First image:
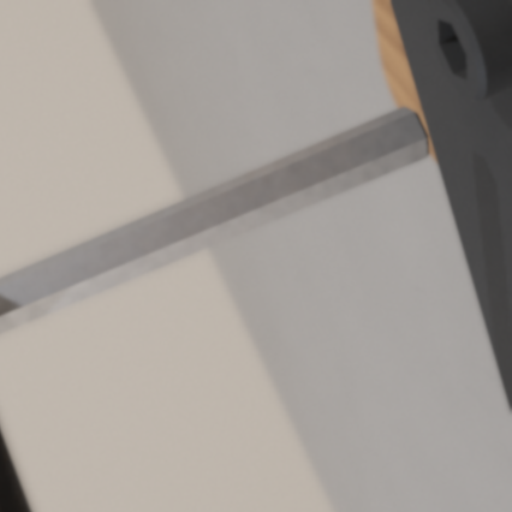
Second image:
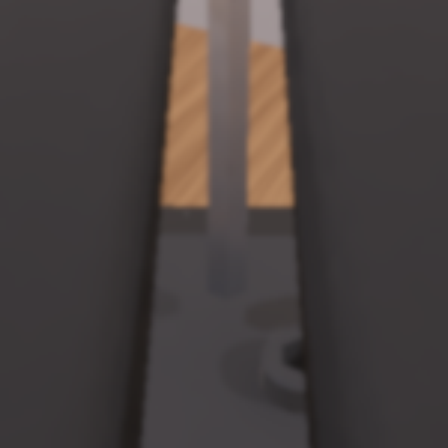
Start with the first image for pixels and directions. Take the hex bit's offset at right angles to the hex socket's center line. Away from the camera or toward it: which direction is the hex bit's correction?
Toward the camera.

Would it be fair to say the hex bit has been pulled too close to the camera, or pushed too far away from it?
pushed

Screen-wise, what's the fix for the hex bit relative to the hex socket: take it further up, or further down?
Take it further up on the screen.

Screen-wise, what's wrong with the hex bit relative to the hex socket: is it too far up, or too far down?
It's too far down on the screen.
